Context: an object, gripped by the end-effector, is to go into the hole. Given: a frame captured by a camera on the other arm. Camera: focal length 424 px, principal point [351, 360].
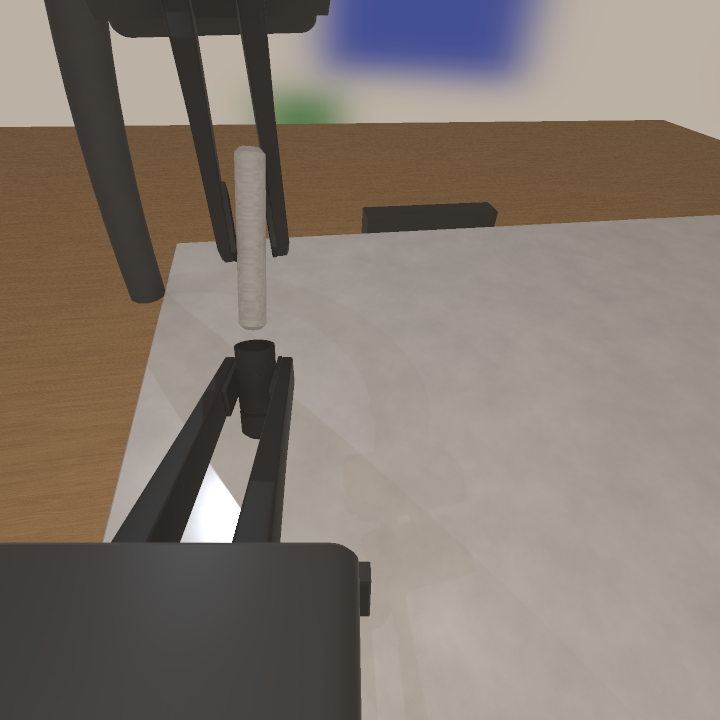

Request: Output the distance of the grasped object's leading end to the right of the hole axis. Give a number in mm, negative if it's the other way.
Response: -0.2
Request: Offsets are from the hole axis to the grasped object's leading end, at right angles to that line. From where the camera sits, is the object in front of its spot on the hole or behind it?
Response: in front
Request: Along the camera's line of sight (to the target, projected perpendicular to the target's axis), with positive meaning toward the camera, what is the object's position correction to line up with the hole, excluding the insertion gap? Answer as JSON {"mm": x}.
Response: {"mm": -6.7}
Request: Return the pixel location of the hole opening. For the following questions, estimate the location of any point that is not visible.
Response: [254, 345]
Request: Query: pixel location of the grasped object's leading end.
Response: [252, 327]
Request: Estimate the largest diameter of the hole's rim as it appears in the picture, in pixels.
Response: 34 px
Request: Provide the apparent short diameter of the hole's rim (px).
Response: 10 px
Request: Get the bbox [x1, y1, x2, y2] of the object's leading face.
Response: [243, 325, 261, 330]
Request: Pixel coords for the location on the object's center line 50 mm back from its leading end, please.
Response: [250, 196]
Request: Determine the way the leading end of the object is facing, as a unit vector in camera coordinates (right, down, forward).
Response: [-0.06, 0.94, 0.33]
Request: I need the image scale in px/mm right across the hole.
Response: 2.4
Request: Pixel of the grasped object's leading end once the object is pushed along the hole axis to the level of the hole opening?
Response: [254, 350]
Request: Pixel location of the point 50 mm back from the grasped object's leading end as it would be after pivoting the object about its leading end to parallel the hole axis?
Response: [242, 196]
